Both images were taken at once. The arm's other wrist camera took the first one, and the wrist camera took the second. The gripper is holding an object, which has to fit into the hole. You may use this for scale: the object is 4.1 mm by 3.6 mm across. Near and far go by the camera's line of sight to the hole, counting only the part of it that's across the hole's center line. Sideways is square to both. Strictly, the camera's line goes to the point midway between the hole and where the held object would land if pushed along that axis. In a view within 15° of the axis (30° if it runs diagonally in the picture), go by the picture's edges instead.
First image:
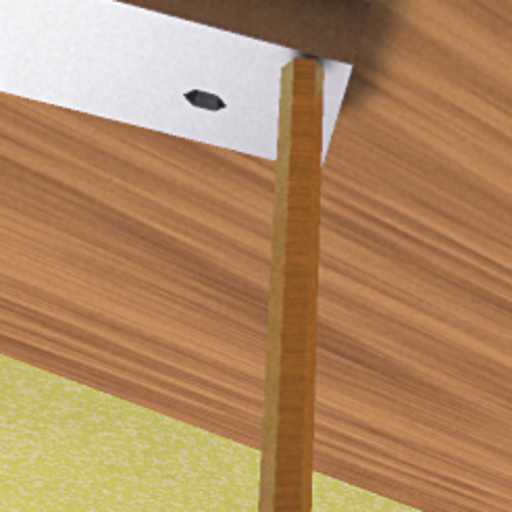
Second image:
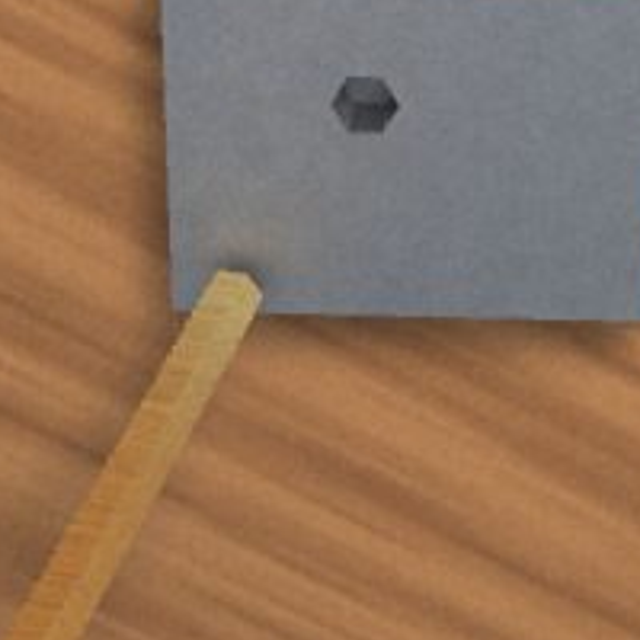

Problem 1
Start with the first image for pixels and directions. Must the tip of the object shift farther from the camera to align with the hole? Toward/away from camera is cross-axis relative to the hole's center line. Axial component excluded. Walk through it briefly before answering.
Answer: The first image: tip at [302, 67], hole at [205, 100]
The second image: tip at [235, 290], hole at [365, 105]
Let g be the gap along the axis, d the offset away from the first image's camera, and s the offset to the right in the first image
s ≈ 7.9 mm
In the first image it looks -5.7 mm out along the axis: 0.9 g + 0.43 d - 0.01 s = -5.7
In the second image it looks 14.1 mm out along the axis: 0.41 g - 0.91 d + 0.12 s = 14.1
Solving: g = 0.5 mm, d = -14.2 mm
So: Yes

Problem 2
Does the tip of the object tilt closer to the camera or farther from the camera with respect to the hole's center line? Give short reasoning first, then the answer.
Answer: If it were straight, the object would be seen about 62° from end-on
It's seen about 52° from end-on
Its tail end leans 62 - 52 = 10° closer to the camera, so its tip points farther from the camera
So: Farther

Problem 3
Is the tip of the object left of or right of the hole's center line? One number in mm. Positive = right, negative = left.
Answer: 7.9
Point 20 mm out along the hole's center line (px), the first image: [140, 278]
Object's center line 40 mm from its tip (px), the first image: [287, 456]
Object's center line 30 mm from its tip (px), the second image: [59, 607]
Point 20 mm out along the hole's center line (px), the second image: [337, 241]
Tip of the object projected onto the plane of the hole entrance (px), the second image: [237, 286]
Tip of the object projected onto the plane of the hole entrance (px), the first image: [304, 62]
